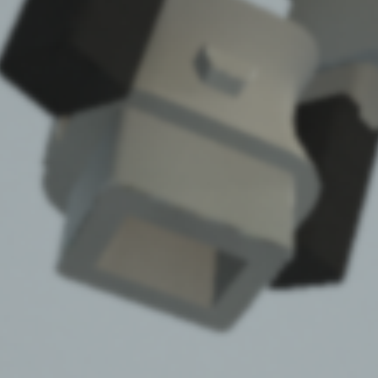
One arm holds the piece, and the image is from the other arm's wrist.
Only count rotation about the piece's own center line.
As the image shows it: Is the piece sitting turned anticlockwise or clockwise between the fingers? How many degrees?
anticlockwise, 25°
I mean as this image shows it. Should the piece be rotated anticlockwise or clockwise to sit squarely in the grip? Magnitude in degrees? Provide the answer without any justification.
clockwise, 25°
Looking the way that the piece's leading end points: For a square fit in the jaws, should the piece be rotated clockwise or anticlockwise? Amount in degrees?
anticlockwise, 25°
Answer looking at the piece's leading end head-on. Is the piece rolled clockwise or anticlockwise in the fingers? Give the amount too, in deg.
anticlockwise, 25°
